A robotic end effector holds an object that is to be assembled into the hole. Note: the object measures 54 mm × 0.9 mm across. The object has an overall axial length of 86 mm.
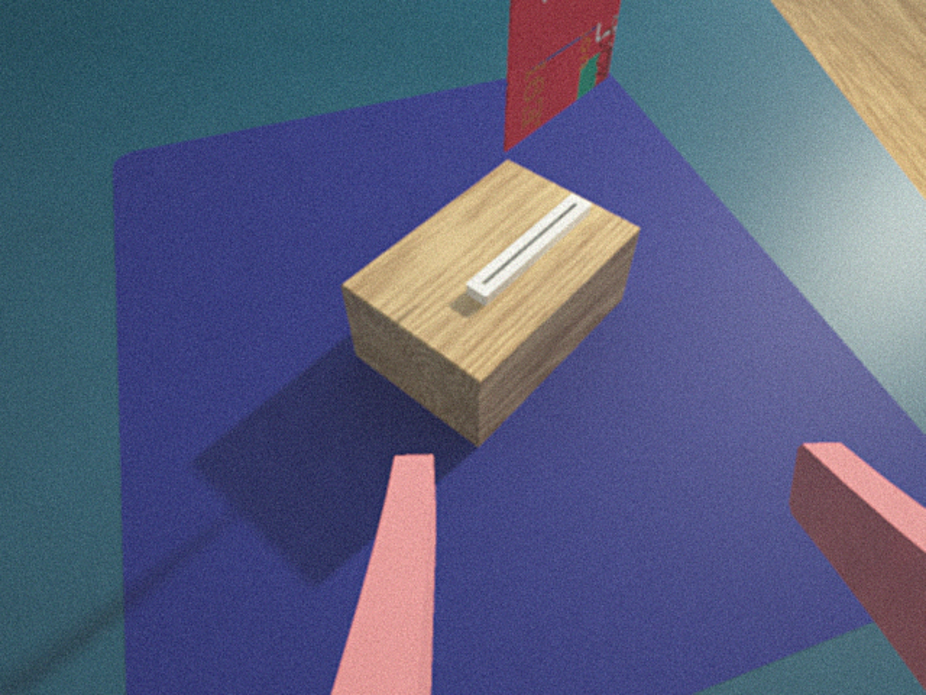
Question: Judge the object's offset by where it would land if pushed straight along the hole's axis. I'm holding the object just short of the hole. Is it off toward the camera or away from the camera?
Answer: It's off away from the camera.
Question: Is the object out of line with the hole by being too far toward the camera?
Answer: No
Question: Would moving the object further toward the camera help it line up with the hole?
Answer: Yes
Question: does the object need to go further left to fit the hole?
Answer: yes
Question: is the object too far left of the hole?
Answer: no
